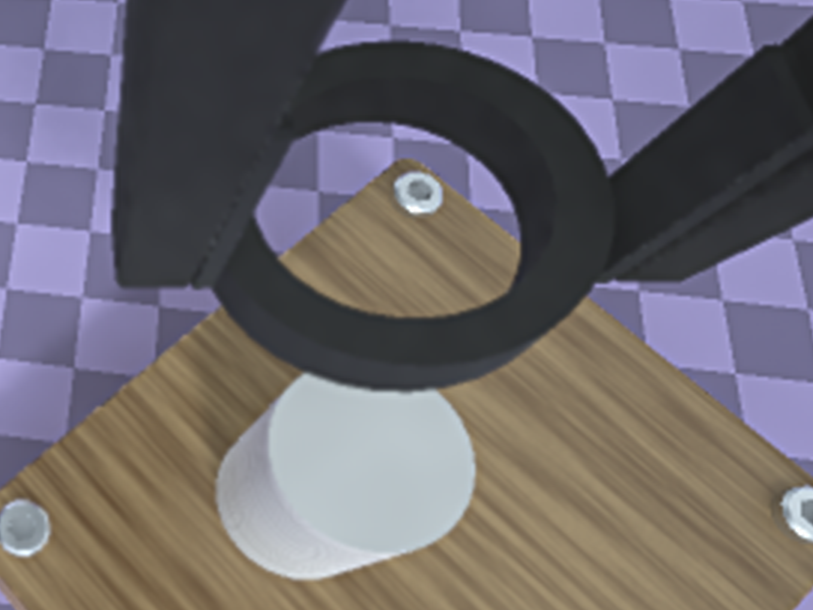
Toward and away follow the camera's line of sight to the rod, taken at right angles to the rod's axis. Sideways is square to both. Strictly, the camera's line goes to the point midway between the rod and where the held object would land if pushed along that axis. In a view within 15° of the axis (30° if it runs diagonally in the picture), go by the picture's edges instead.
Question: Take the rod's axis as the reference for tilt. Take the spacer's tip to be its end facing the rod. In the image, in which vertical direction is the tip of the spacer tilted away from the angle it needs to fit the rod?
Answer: Down

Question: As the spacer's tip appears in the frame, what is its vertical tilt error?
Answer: Tip tilted down

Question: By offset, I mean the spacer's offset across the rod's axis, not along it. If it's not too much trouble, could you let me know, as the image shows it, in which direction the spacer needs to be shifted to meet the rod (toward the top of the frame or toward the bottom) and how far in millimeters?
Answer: Toward the bottom of the frame, 13.9 mm

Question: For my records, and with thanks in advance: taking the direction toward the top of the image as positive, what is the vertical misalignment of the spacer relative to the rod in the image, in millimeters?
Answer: +13.9 mm

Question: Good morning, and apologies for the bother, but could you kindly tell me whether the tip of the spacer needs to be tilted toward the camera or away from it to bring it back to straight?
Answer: Toward
